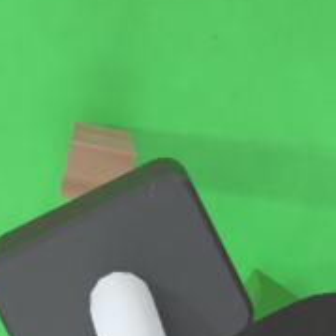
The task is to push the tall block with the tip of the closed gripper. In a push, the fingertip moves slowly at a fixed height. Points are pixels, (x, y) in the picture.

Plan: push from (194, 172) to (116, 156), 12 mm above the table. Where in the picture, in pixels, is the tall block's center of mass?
(97, 161)

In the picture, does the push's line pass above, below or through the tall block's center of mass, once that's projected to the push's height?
Through it

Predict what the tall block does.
It slides along with almost no turn.
